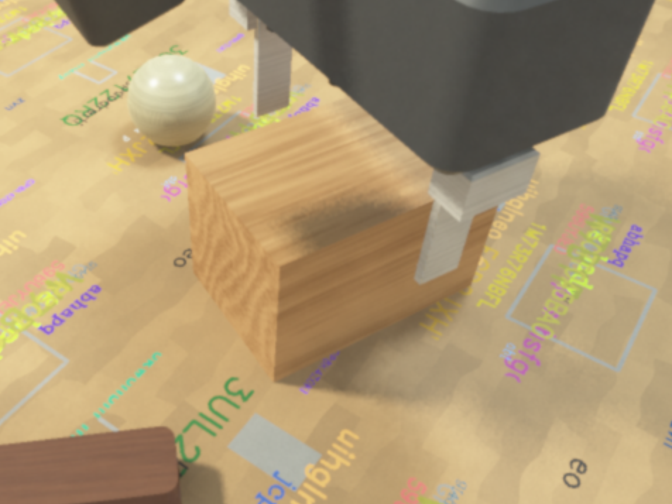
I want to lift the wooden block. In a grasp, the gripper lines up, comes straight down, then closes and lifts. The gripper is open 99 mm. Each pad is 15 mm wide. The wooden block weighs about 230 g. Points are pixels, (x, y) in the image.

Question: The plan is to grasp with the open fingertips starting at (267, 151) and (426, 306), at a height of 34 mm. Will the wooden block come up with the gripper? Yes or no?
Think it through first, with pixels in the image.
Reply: Way in: clear.
The fingers overlap it by 28 mm from their tips.
Width at the pads: 63 mm
Once gripped, the pads press on it head-on.
Weight: about 230 g
Center of mass: (338, 224), 2 mm horizontally from the middle of where it's gripped
The pads can hold that.
Answer: Yes
